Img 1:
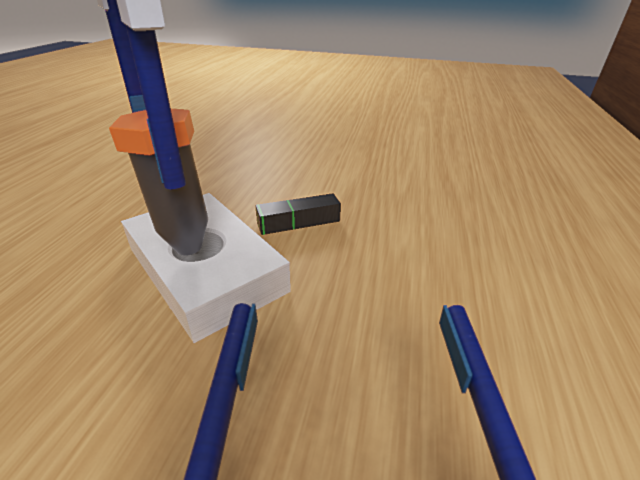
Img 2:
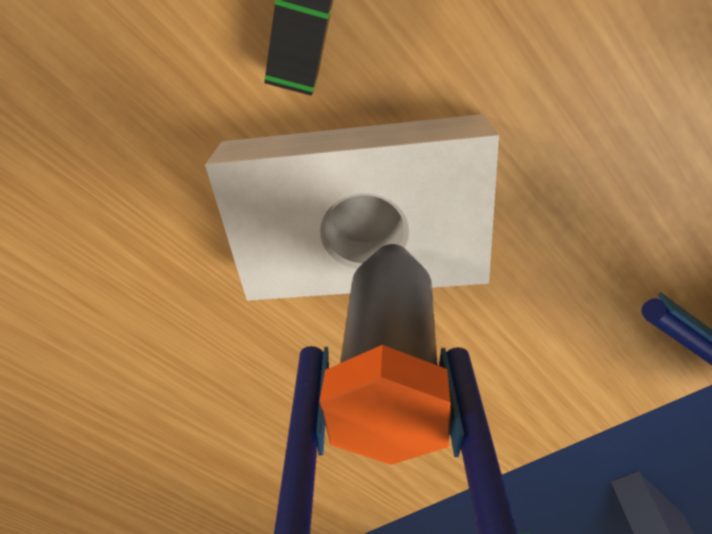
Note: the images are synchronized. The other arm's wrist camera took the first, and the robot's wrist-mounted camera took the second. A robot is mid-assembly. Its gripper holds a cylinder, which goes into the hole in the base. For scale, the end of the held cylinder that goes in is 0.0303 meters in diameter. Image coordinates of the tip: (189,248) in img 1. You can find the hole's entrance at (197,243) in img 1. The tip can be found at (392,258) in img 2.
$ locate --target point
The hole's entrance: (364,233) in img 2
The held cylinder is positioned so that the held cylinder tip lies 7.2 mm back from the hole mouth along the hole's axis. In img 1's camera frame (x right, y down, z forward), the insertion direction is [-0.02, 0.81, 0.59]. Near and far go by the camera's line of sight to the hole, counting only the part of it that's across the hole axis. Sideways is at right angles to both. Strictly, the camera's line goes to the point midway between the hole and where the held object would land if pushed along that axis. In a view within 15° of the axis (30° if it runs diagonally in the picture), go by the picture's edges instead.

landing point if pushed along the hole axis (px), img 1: (191,257)

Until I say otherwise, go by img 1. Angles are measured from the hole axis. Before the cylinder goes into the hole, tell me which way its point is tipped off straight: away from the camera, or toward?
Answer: Toward

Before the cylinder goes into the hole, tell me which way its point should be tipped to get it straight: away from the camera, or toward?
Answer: Away

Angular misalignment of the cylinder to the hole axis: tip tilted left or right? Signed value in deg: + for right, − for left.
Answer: 2.5

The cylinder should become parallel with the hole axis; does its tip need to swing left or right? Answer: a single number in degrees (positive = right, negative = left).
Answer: -2.5

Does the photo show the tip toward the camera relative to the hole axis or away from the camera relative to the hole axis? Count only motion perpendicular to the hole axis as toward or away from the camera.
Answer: toward

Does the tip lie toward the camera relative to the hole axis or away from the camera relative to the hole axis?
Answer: toward
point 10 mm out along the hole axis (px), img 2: (364,246)
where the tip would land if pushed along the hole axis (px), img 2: (391,249)
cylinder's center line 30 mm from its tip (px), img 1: (176,205)

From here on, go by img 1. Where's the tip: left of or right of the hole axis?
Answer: left

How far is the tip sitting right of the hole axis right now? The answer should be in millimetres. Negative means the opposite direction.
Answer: -5
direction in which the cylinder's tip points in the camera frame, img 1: [0.04, 0.82, 0.56]
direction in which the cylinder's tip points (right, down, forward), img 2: [0.10, -0.60, 0.80]
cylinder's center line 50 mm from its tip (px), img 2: (389,348)
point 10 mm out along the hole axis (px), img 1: (194,231)

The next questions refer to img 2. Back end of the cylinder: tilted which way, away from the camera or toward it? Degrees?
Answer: Away from the camera, 1.6°

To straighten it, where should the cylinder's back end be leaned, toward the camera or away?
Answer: It should be leaned toward the camera.
